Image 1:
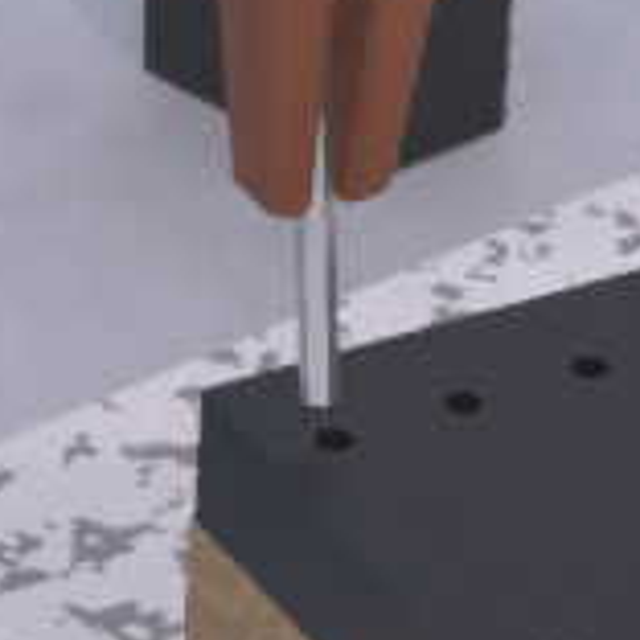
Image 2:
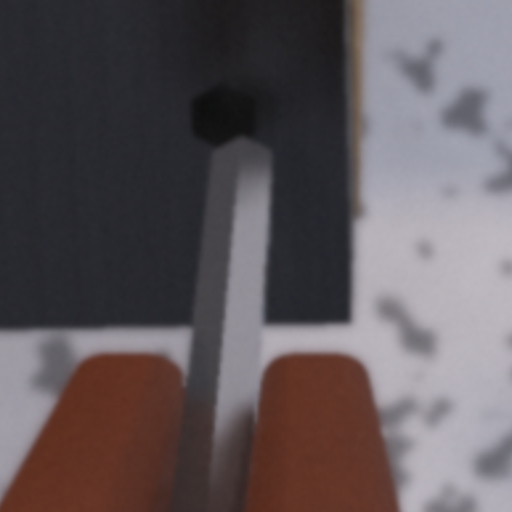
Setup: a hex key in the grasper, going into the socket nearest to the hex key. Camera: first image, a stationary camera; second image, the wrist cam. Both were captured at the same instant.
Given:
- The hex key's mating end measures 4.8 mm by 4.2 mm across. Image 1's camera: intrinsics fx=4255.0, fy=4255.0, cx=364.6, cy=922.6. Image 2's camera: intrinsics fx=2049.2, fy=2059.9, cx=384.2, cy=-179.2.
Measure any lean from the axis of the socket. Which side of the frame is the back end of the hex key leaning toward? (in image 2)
Right

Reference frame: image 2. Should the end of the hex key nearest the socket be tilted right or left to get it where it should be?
right

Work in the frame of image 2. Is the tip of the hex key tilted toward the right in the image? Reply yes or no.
no

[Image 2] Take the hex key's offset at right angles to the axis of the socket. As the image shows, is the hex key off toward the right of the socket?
Yes

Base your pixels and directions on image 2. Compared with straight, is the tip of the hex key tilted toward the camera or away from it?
The tip is tilted 8° toward the camera.

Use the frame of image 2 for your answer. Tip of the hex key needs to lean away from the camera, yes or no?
Yes

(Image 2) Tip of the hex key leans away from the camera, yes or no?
No

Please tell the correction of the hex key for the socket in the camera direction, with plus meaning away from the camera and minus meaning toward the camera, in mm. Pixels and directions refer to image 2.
-1 mm
